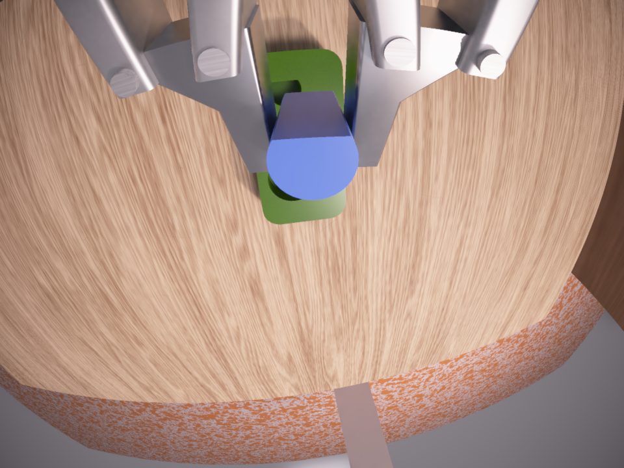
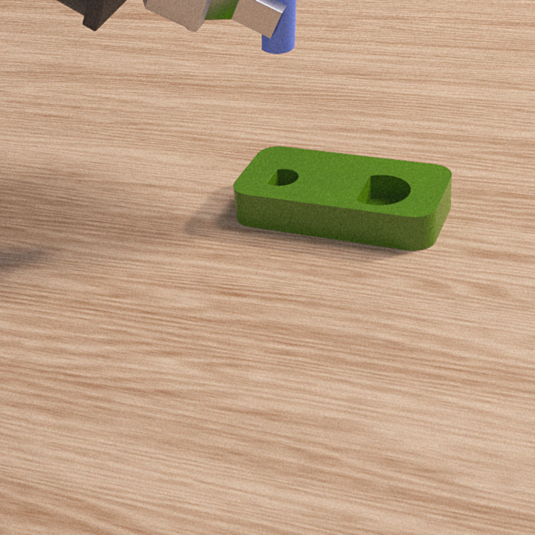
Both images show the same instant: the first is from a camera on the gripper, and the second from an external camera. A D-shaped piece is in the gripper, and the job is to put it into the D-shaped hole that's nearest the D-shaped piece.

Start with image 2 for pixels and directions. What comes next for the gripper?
Swing the D-shaped piece's tail end 4.2° left and 9.4° to the far side, pivoting on its tip. Move the D-shaped piece 2.1 mm left and 3.2 mm to the near side. Then push it straight in.
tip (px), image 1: (309, 106)
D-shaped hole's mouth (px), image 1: (284, 90)
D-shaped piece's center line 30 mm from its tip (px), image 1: (312, 153)
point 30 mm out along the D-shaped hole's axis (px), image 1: (288, 95)
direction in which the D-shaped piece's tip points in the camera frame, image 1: [-0.02, -0.65, 0.76]
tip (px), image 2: (276, 44)
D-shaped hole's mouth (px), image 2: (281, 177)
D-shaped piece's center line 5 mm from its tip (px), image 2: (276, 33)
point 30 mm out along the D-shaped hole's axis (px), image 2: (276, 114)
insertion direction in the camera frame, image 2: [0.07, 0.82, 0.56]
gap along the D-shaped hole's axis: 59.6 mm
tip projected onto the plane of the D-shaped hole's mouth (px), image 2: (285, 173)
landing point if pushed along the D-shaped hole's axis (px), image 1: (293, 90)
